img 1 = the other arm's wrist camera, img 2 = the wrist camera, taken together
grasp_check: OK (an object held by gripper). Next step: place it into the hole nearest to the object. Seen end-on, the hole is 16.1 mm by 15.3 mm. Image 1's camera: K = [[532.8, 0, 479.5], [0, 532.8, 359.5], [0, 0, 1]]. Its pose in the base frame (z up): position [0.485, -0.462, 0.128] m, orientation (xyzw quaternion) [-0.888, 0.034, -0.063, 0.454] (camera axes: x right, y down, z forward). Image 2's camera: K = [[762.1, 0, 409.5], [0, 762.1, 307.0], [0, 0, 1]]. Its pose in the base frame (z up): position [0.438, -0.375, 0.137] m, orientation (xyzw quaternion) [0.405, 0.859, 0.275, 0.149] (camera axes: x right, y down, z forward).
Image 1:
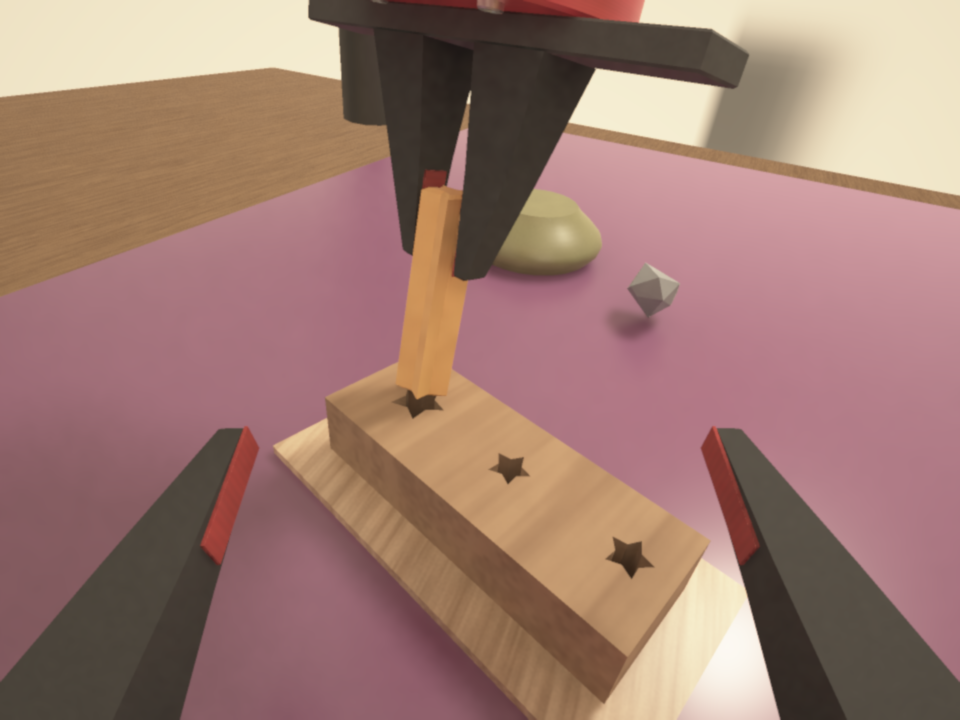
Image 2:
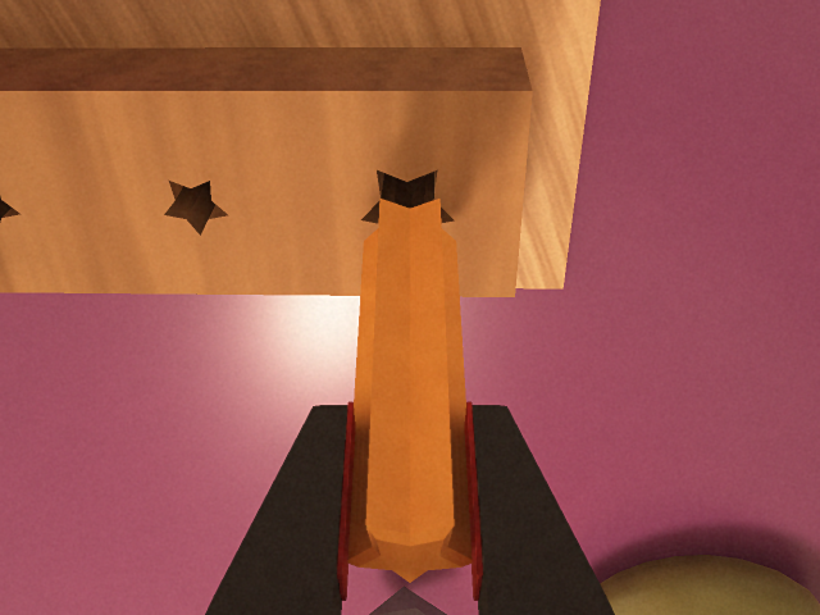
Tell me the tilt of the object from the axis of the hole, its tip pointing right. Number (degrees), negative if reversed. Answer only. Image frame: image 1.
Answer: -7
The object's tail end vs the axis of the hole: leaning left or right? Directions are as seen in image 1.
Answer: Right
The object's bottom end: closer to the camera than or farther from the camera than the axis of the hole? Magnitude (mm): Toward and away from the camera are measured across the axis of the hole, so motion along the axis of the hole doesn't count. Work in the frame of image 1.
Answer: 1.5 mm farther
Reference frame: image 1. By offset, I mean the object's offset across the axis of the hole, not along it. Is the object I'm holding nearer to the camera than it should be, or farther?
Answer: It's farther than it should be.
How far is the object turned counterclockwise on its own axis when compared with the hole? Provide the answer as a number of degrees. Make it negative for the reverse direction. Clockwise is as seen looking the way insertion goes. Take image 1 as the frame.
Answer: -1
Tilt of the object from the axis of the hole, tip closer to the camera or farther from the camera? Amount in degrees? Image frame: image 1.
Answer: 9 deg closer
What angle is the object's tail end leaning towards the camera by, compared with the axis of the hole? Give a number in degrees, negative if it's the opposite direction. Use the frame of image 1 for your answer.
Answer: -9
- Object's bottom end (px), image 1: (422, 388)
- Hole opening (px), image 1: (419, 400)
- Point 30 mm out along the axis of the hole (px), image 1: (421, 314)
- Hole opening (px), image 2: (407, 207)
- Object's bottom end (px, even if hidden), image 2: (410, 225)
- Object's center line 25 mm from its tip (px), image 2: (410, 340)
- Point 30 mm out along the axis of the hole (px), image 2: (399, 314)
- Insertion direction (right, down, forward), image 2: [0.03, -0.59, 0.80]
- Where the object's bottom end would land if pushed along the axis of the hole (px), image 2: (410, 215)
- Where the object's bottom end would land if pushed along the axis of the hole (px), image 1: (422, 397)
